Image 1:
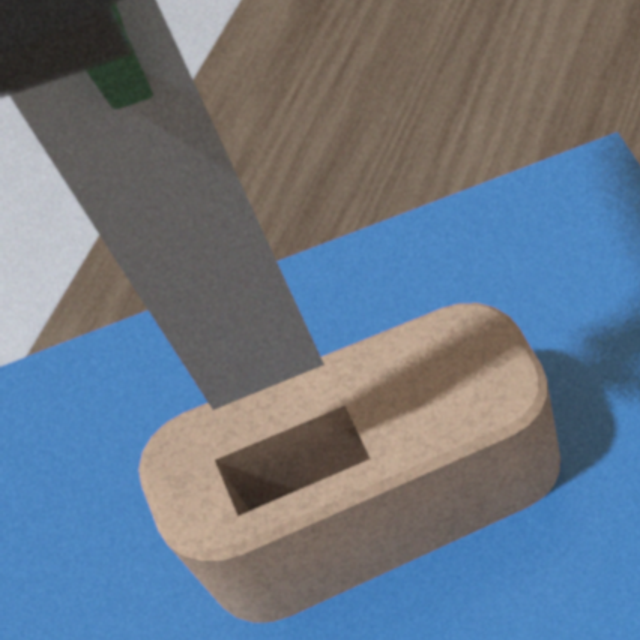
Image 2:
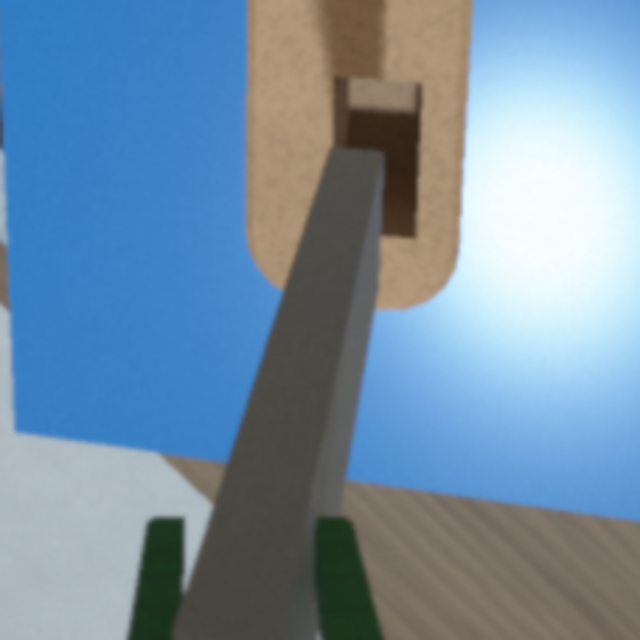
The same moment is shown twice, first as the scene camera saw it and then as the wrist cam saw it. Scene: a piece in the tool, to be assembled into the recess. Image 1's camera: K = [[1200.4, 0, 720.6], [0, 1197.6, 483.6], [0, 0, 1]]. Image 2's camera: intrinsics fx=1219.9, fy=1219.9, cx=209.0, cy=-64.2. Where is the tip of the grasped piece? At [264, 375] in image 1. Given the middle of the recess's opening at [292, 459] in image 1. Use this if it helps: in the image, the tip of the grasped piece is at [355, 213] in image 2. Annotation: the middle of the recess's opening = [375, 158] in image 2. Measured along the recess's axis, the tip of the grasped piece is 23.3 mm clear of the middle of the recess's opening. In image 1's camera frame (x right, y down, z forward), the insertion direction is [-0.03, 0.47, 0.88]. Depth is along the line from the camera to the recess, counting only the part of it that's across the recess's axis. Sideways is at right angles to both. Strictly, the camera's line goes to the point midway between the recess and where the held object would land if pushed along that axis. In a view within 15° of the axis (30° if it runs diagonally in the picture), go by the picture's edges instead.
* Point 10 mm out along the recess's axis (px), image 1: [275, 429]
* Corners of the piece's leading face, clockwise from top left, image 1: [210, 384], [307, 345], [317, 366], [219, 406]
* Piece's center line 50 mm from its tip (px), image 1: [132, 135]
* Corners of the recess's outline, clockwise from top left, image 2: [333, 76], [422, 82], [416, 239], [330, 231]
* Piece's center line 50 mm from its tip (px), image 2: [291, 480]
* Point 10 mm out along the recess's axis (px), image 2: [368, 188]
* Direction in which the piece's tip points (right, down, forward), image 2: [0.22, -0.21, 0.95]
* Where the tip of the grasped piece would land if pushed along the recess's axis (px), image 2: [372, 141]
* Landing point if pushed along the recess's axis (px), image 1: [306, 451]
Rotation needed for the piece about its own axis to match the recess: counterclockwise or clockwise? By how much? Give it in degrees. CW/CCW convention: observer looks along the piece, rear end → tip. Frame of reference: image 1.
0°
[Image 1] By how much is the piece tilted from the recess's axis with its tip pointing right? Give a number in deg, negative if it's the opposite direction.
0
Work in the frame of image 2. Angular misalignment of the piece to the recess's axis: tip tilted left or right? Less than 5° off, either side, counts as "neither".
neither
